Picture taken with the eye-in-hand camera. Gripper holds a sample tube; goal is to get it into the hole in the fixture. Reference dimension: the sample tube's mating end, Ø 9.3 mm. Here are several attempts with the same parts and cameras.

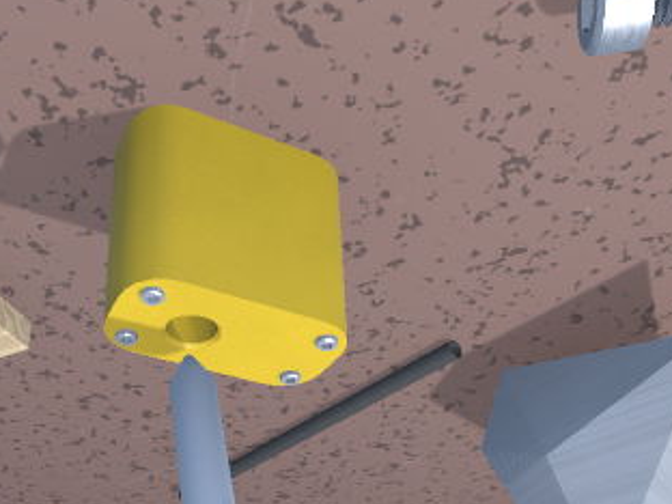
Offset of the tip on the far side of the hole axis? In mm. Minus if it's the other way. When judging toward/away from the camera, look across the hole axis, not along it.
5.0

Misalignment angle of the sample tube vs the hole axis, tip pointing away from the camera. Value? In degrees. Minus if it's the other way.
19

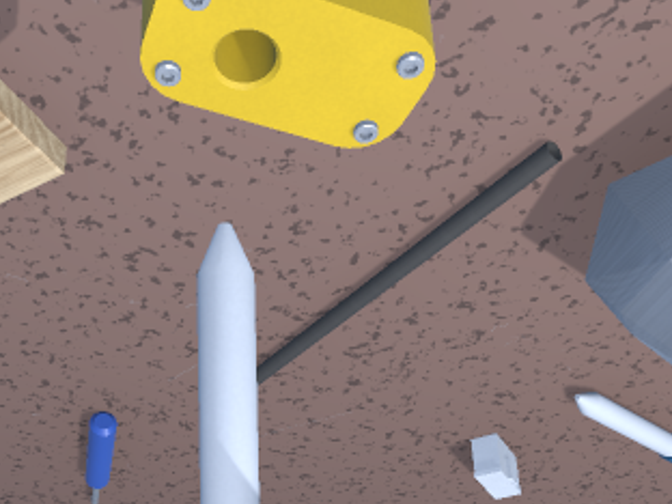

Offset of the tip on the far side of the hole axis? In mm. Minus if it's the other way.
5.7

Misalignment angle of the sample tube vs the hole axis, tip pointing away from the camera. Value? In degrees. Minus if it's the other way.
-16

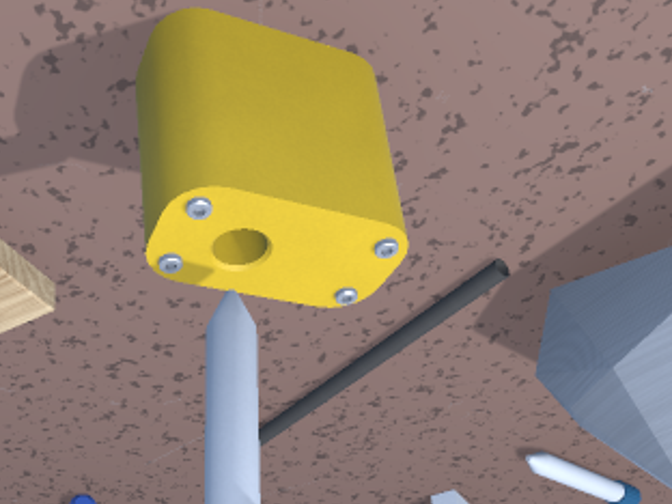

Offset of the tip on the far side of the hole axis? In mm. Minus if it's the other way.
4.0

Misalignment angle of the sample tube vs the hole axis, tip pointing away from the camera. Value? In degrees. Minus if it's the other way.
4
